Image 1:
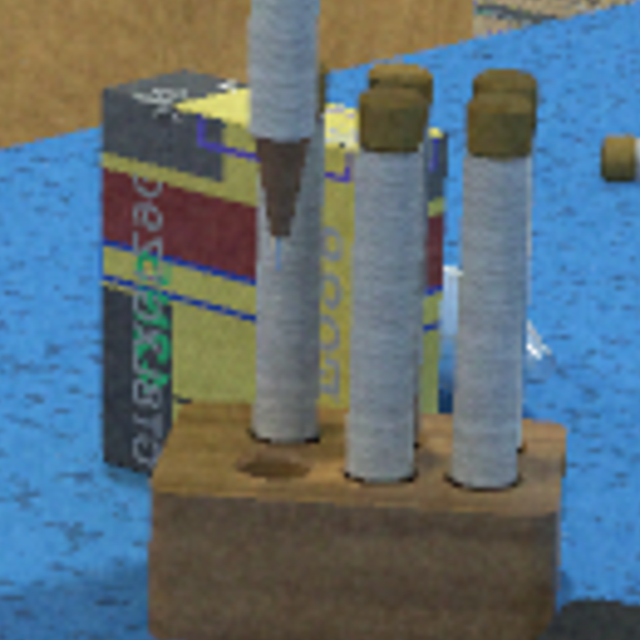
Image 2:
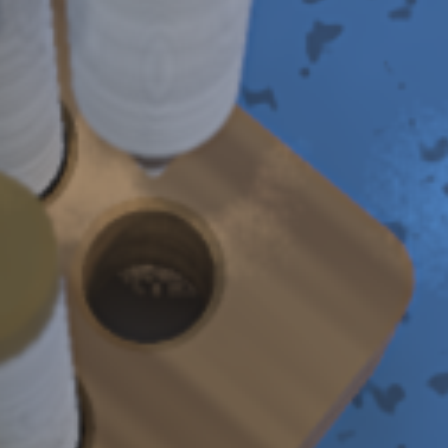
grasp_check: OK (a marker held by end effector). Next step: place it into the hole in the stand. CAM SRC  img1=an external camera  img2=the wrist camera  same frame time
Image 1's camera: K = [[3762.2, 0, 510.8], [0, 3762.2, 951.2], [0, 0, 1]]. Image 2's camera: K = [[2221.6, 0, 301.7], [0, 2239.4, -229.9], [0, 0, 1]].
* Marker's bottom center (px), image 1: [279, 270]
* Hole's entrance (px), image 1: [275, 466]
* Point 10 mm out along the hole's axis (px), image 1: [276, 410]
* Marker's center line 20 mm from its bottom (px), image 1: [281, 152]
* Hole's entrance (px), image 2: [148, 273]
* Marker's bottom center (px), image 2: [152, 169]
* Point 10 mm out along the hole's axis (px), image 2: [149, 247]
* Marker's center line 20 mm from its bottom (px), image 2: [155, 90]
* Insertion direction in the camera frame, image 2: [-0.07, 0.43, 0.90]
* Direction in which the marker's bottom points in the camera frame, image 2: [-0.07, 0.43, 0.90]
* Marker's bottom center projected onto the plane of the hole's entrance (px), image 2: [149, 273]
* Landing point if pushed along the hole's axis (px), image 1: [275, 466]
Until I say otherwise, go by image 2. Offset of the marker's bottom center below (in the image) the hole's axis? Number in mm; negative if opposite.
0
